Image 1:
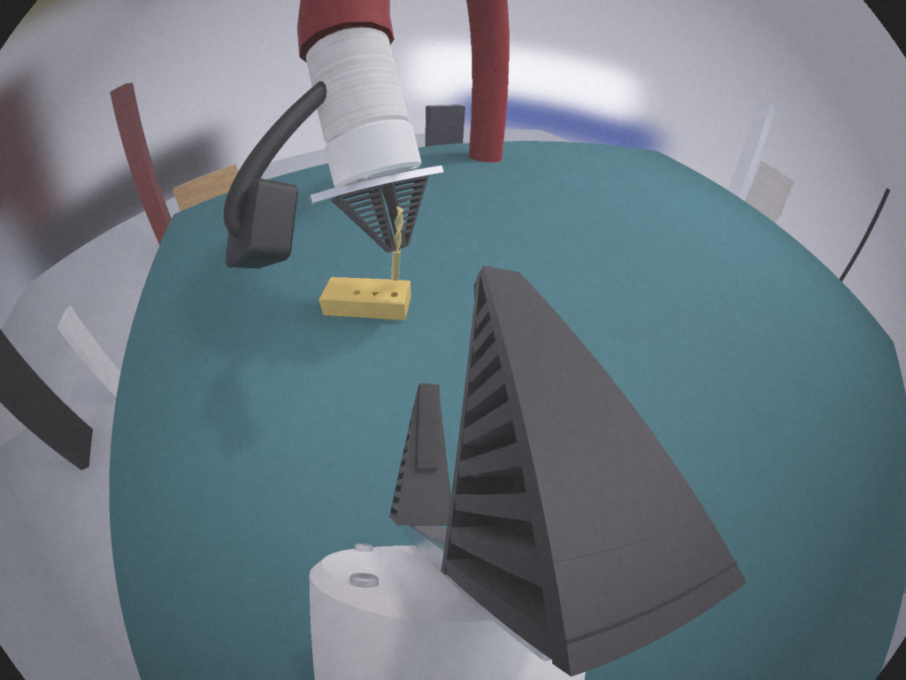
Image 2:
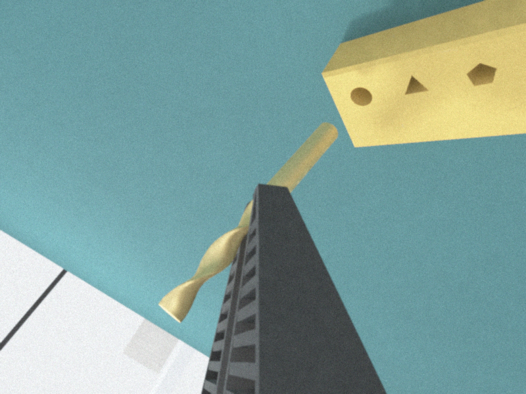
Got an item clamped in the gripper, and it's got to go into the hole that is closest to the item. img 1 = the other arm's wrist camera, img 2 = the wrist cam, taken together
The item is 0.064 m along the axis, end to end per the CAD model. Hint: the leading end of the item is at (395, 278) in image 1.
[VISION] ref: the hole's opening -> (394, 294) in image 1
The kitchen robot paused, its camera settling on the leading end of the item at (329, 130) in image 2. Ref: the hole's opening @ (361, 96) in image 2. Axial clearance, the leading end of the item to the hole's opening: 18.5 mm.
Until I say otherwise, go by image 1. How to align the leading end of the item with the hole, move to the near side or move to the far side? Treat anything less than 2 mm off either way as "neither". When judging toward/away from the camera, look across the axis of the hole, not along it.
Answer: Far side
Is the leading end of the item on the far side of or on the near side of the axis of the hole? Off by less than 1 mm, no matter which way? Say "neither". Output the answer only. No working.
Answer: Near side
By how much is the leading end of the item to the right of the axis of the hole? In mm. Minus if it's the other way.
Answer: +1.8
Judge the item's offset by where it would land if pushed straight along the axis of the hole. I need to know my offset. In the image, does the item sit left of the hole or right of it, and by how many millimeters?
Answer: Right of it, 1.8 mm
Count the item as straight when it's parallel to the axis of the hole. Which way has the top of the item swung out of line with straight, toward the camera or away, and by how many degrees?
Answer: Toward the camera, 8°
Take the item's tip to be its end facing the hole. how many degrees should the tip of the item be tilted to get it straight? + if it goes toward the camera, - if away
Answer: +8°
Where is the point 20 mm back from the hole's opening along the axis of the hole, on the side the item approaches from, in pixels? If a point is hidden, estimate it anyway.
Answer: (392, 274)
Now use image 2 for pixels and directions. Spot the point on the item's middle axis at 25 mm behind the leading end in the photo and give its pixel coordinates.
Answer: (279, 187)
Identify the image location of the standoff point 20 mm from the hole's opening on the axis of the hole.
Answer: (339, 140)
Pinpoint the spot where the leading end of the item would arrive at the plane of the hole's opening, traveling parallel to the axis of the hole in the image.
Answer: (350, 91)
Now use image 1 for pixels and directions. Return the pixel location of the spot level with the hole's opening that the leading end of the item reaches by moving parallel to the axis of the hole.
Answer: (396, 296)
